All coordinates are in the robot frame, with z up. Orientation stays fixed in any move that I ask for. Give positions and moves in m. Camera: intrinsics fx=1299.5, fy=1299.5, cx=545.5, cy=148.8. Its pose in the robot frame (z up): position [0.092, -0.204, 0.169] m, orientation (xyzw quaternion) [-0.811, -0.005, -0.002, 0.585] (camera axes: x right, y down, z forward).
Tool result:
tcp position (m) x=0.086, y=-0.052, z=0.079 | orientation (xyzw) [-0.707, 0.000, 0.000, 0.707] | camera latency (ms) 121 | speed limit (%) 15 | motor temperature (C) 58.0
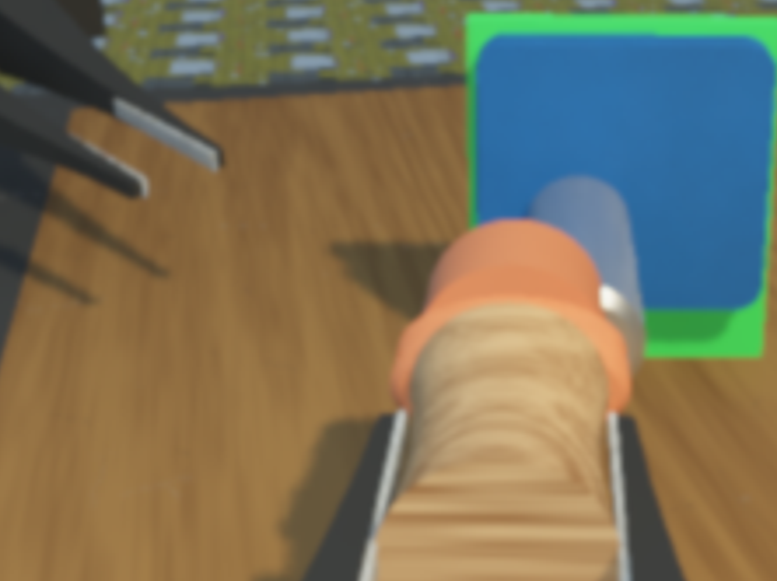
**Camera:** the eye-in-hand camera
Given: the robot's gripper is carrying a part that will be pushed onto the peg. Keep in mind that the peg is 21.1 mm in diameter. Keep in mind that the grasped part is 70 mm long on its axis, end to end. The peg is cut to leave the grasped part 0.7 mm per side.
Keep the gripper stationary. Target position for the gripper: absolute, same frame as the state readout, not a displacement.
x=0.086, y=-0.052, z=0.079
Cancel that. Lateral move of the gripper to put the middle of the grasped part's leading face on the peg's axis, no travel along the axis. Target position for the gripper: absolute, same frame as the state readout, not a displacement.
x=0.097, y=-0.052, z=0.070
